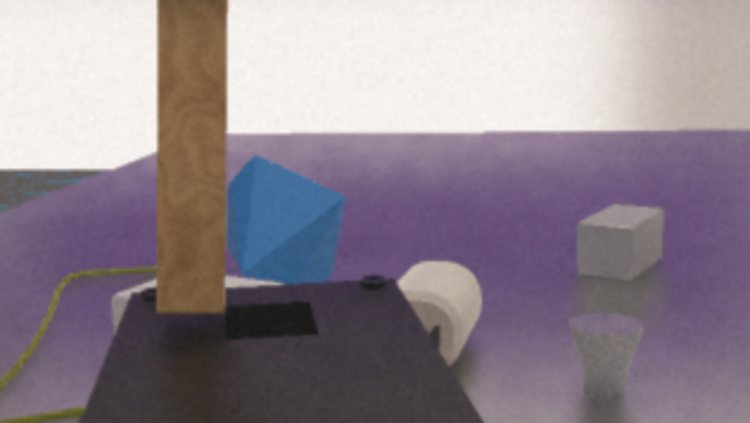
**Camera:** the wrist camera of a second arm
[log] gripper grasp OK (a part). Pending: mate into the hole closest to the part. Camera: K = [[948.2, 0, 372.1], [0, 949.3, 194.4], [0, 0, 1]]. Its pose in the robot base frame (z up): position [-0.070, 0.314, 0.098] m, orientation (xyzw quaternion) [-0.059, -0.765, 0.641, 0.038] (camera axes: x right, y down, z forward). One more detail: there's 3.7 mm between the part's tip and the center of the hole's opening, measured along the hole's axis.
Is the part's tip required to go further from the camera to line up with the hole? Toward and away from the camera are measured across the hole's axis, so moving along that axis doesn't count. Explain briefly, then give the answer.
Tip at (192, 301), hole at (269, 319)
Gap along the axis ≈ 3.7 mm
Pushed straight in, it lands at (193, 319)
Its miss has a component of 4.8 px further from the camera
Scale that way ≈ 1.51 px/mm
Offset = 4.8 / 1.51 = 3.2 mm
Final answer: No
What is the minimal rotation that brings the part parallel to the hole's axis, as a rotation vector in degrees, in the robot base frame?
[-1, 3, 0]
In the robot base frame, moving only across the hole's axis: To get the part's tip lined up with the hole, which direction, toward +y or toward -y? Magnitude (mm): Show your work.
Move to the right ≈ 14.9 mm, along [-1.00, -0.02, 0.00]
Move further from the camera ≈ -3.2 mm, along [0.02, -1.00, 0.00]
y: 14.9 × -0.02 + -3.2 × -1.0 = 2.9 mm
Final answer: 2.9 mm +y
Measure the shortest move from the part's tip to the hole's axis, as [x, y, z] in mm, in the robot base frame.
[-15.0, 2.9, 0.0]
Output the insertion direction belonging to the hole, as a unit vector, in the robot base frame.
[0.00, 0.00, -1.00]
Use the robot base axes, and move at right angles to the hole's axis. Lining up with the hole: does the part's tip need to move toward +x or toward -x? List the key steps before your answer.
Move to the right ≈ 14.9 mm, along [-1.00, -0.02, 0.00]
Move further from the camera ≈ -3.2 mm, along [0.02, -1.00, 0.00]
x: 14.9 × -1.0 + -3.2 × 0.02 = -15.0 mm
Final answer: -x
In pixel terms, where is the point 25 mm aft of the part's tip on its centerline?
(193, 176)
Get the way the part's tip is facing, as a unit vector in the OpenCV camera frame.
[-0.03, 0.99, 0.15]
